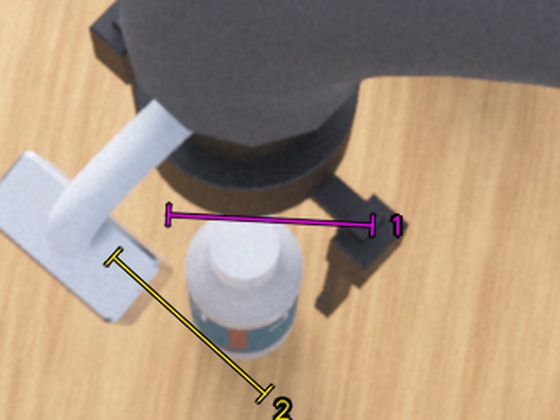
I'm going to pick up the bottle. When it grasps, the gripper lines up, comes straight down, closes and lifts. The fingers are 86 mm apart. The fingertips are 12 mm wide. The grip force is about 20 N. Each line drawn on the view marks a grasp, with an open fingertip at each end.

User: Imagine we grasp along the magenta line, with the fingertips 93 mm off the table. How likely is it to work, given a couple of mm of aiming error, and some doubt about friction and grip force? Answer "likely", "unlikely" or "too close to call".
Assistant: unlikely
